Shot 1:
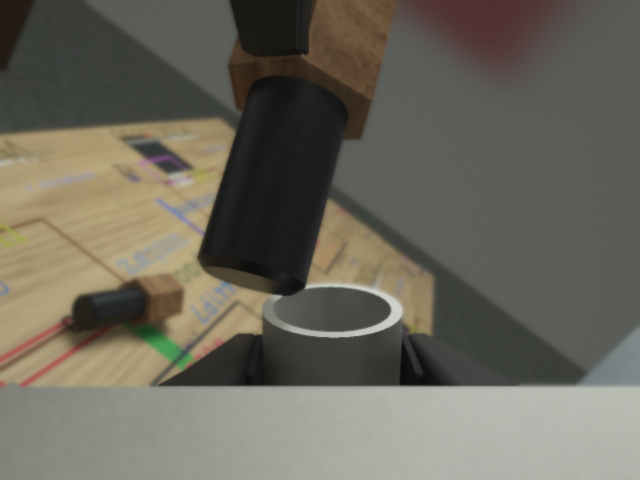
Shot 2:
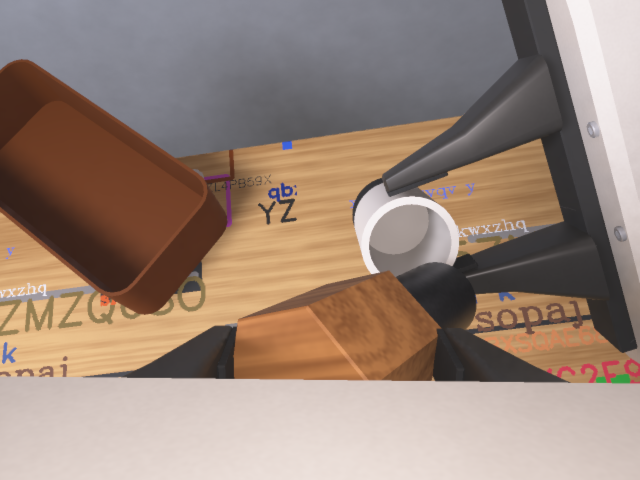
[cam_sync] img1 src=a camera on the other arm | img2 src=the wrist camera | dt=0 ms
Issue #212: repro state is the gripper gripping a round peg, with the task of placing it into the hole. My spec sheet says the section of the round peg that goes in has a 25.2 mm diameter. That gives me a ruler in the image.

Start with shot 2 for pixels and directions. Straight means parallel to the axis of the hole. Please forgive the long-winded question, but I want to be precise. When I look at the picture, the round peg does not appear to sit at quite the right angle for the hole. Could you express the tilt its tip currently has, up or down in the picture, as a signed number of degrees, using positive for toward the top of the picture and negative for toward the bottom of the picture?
-2°
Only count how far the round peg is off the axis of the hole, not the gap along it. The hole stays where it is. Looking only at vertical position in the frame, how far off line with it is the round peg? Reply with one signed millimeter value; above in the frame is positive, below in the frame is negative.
-16.4 mm
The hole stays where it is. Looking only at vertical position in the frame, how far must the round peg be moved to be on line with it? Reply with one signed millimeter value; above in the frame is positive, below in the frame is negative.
+16.4 mm
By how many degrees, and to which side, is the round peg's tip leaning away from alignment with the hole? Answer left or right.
34 degrees, right
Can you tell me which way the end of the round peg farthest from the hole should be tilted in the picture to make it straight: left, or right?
Right
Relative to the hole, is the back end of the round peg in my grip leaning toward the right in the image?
No
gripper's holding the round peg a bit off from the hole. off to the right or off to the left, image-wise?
to the right
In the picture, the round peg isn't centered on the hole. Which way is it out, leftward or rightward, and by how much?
Rightward, 9.5 mm
